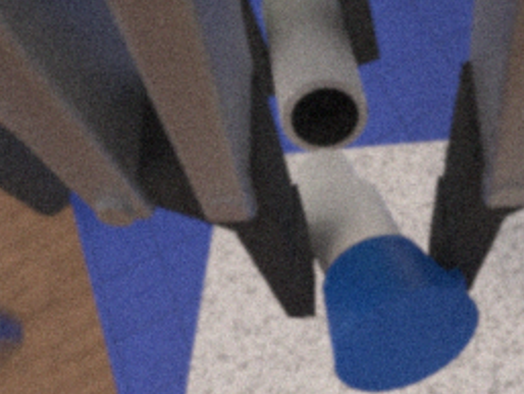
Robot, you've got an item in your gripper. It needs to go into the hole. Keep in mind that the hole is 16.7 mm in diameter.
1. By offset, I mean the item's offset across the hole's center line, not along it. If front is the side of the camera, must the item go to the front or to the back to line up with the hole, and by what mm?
To the front, 6.7 mm.

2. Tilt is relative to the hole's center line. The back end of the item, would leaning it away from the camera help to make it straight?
Yes

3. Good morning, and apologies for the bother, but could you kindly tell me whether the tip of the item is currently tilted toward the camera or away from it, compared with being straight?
Away

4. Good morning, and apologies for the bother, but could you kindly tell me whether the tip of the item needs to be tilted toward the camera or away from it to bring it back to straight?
Toward

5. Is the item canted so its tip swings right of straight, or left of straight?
Left

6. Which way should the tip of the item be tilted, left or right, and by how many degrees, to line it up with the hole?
Right, 10 degrees

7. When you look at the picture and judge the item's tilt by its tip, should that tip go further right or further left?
The tip should go further right.

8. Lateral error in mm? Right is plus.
-3.4 mm

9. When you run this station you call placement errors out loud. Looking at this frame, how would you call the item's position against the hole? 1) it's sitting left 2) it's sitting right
1

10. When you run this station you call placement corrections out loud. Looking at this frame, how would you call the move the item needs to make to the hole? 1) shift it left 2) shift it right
2
